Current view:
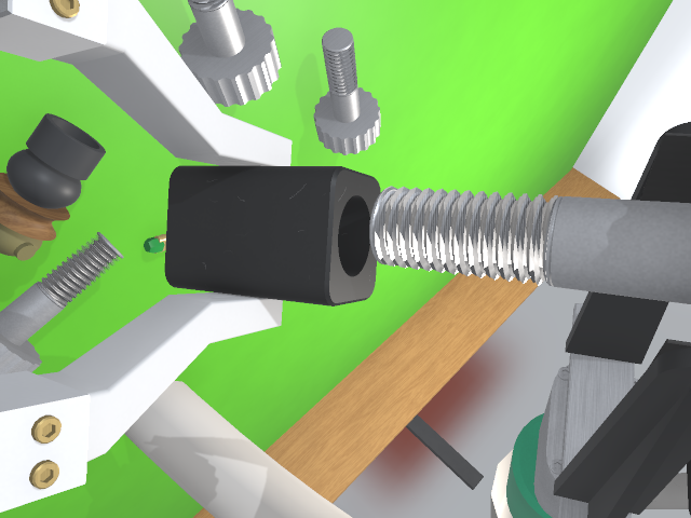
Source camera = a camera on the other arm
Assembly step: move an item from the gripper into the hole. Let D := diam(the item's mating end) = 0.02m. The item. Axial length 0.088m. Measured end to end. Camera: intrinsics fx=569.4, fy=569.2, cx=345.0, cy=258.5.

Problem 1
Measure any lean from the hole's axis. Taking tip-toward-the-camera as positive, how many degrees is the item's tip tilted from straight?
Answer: -4.6 degrees
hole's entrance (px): [355, 236]
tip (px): [386, 225]
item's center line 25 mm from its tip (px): [485, 235]
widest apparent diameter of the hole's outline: 82 px
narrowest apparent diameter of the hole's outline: 33 px
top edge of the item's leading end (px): [389, 189]
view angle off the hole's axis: 66.3 degrees
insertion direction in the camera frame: [-0.91, -0.07, 0.41]
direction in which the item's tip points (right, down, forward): [-0.87, -0.11, 0.48]
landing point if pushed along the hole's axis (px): [353, 224]
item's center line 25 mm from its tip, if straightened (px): [488, 231]
